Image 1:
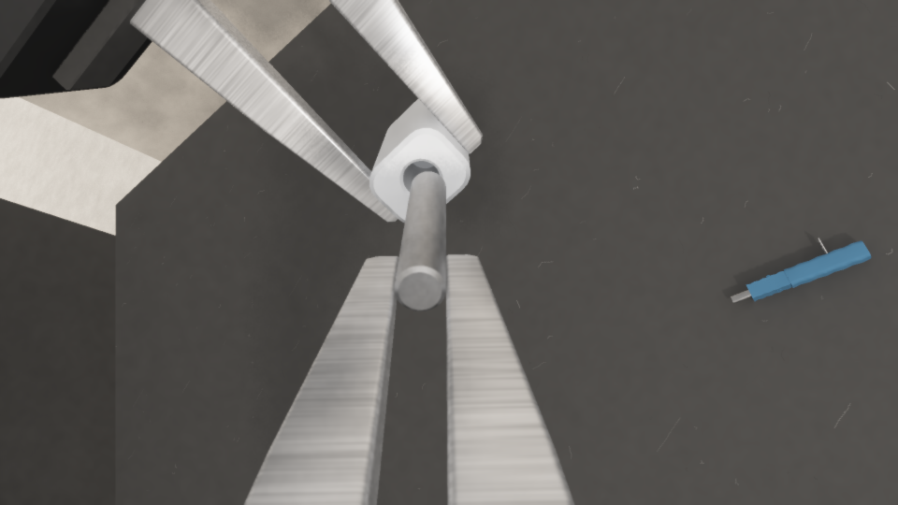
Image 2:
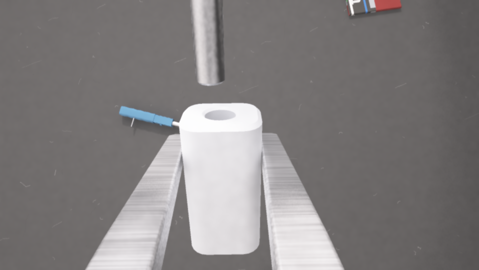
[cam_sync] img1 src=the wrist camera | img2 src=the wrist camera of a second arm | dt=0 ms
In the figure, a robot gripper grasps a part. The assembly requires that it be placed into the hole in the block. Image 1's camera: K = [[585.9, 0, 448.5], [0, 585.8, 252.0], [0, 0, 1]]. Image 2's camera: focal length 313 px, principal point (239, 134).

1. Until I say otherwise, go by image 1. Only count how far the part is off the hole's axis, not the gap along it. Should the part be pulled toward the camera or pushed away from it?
pushed
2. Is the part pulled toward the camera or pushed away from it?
pulled
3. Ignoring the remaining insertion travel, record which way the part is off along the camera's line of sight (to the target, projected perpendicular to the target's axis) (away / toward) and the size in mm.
Toward, 1.6 mm
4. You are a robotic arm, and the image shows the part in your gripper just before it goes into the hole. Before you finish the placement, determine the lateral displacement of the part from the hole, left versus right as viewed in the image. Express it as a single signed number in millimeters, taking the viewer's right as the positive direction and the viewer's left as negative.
+2.2 mm
